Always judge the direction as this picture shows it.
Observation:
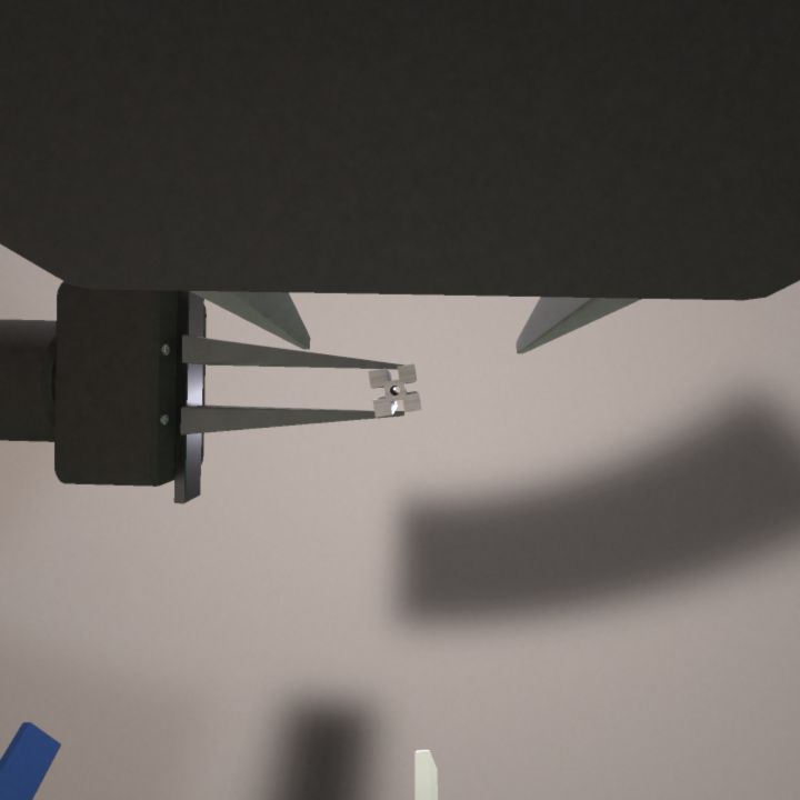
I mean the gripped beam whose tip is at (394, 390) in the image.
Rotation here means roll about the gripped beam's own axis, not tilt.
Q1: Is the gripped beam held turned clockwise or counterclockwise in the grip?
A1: Counterclockwise
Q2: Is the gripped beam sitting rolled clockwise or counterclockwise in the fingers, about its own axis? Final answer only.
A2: Counterclockwise
